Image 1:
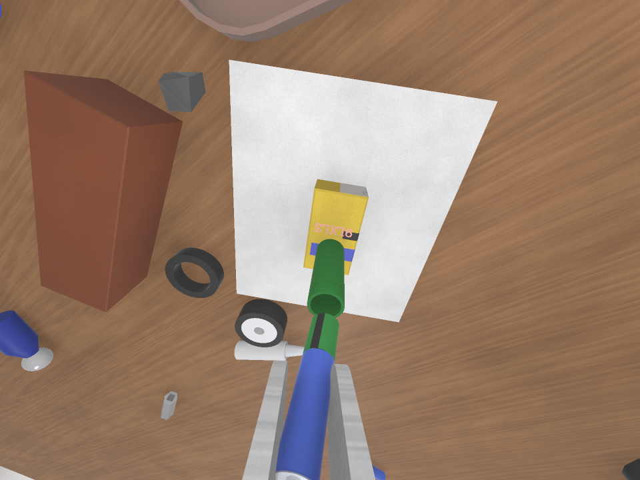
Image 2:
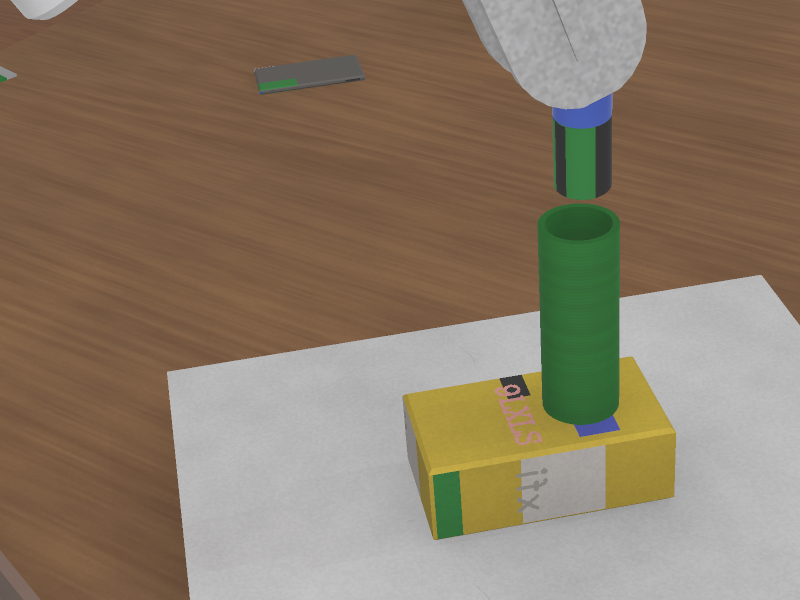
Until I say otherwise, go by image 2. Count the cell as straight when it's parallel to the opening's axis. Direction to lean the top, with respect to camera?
Away from the camera.

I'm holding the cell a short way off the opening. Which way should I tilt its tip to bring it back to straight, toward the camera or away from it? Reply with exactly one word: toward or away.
toward

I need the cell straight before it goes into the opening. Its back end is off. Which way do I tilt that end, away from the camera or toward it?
Away from the camera.

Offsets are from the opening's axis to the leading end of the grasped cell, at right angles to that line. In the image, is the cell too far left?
No

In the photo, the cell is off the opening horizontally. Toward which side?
The right side

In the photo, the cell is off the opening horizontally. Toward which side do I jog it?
The left side

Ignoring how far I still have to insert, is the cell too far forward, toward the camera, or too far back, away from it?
It's too far back.
